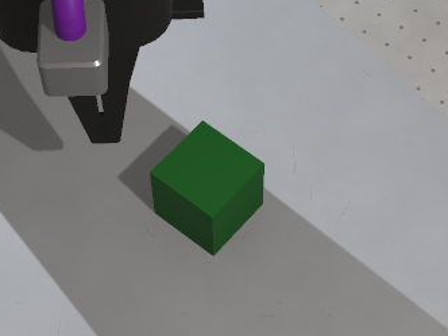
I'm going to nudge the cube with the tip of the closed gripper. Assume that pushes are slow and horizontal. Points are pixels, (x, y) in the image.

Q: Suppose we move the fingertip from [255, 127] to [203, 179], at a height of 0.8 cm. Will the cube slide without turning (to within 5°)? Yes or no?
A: No
